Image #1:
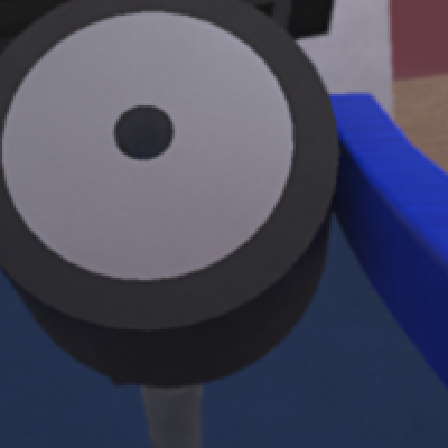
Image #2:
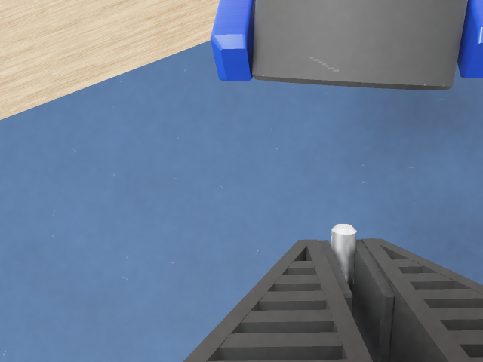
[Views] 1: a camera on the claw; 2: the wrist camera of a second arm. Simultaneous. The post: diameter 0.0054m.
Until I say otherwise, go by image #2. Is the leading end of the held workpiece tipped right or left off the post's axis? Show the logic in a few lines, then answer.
Leading end at (347,84)
10 mm back along its center line: (352,32)
If it were straight, that would be at (349,32)
The difference has a component of 3.4 px right
At about 5.17 px/mm, that's 3.4 / 5.17 = 0.7 mm
Its back end leans asin(0.7 / 10) = 4° that way, so its leading end points left
So: left

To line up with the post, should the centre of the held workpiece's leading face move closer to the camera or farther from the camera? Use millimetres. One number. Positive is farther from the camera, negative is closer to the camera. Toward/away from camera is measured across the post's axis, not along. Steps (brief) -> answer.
Image #2: leading end at (347,84), post at (344,226)
Image #1: leading end at (163,214), post at (163,304)
Let g be the gap along the axis, d the offset away from image #2's camera, and s the offset to the right in image #2
s ≈ -0.8 mm
In image #2 it looks 29.1 mm out along the axis: 0.95 g + 0.33 d = 29.1
In image #1 it looks 10.2 mm out along the axis: 0.29 g - 0.95 d + 0.1 s = 10.2
Solving: g = 31.1 mm, d = -1.3 mm
So: +1.3

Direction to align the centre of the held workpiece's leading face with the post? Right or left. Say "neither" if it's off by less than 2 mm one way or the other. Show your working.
Leading end at (347,84), post at (344,226)
Gap along the axis ≈ 31.2 mm
Pushed straight on, it lands at (340,228)
Its miss has a component of 3.5 px left
Scale that way ≈ 4.61 px/mm
Offset = 3.5 / 4.61 = 0.8 mm
So: neither

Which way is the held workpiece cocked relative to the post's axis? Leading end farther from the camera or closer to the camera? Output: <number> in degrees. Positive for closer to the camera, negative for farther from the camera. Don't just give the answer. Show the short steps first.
If it were straight, the held workpiece would be seen about 89° from end-on
It's seen about 89° from end-on
Its back end leans 89 - 89 = 0°
So: 0
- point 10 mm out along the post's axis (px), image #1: (162,282)
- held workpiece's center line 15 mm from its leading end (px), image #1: (150,160)
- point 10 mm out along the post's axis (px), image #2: (346,183)
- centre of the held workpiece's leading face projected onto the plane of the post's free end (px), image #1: (169,295)
